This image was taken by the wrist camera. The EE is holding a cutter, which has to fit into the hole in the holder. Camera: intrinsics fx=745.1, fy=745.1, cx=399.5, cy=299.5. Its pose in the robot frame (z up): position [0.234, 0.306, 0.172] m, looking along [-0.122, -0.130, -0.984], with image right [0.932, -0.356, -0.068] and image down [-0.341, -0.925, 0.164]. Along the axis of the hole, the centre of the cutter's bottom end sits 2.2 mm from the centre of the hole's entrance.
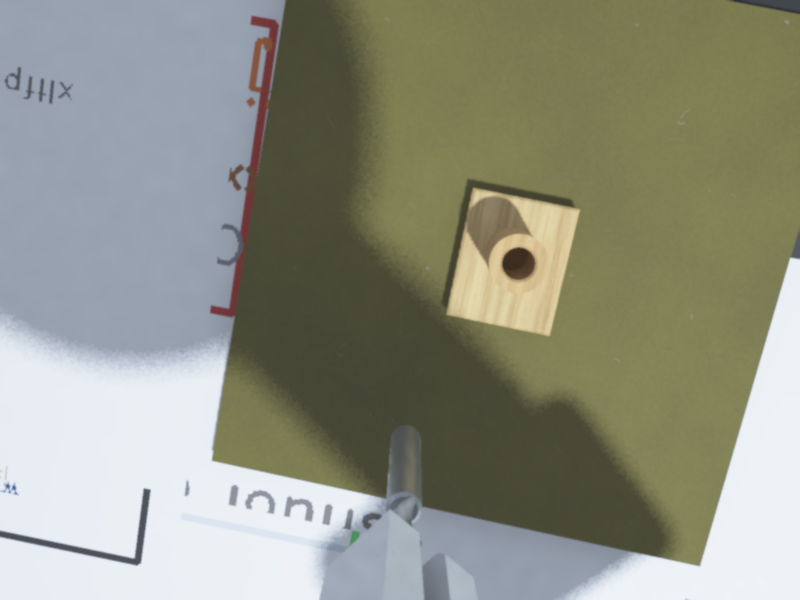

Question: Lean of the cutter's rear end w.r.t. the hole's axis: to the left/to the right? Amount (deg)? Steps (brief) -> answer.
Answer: Leading end at (405, 437)
20 mm back along its center line: (404, 486)
If it were straight, that would be at (398, 478)
The difference has a component of 5.6 px to the right
At about 5.79 px/mm, that's 5.6 / 5.79 = 1.0 mm
Its rear end leans asin(1.0 / 20) = 3° that way, so its leading end points to the left
So: 3° right
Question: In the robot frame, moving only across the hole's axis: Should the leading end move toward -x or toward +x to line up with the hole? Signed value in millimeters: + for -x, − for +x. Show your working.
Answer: Move to the right ≈ 21.5 mm, along [0.93, -0.36, 0.00]
Move toward the bottom of the picture ≈ -34.6 mm, along [-0.36, -0.93, 0.00]
x: 21.5 × 0.93 + -34.6 × -0.36 = 32.5 mm
So: -32.5
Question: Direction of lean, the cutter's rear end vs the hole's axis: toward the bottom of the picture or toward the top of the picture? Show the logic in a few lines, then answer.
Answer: Leading end at (405, 437)
20 mm back along its center line: (404, 486)
If it were straight, that would be at (398, 478)
The difference has a component of 8.0 px toward the bottom of the picture
At about 5.49 px/mm, that's 8.0 / 5.49 = 1.5 mm
Its rear end leans asin(1.5 / 20) = 4° that way, so its leading end points toward the top of the picture
So: down
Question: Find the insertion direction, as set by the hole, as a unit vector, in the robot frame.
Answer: [0.00, 0.00, -1.00]
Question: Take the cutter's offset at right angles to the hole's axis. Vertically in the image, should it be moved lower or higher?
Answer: Higher
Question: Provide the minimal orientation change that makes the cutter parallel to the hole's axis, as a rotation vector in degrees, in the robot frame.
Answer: [-5, -1, 0]
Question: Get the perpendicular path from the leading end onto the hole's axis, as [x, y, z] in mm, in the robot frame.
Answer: [32.5, 24.7, 0.0]
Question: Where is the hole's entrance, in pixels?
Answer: (518, 263)
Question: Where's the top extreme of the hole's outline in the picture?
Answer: (519, 247)
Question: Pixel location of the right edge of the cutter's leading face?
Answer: (417, 437)
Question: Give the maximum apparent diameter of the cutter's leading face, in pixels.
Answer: 24
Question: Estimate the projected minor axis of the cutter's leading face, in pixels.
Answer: 22
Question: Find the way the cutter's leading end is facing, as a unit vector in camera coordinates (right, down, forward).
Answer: [0.02, -0.24, 0.97]
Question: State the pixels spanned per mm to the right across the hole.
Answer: 5.3
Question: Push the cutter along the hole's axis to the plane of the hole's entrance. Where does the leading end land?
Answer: (406, 433)
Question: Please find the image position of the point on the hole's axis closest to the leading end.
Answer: (519, 265)
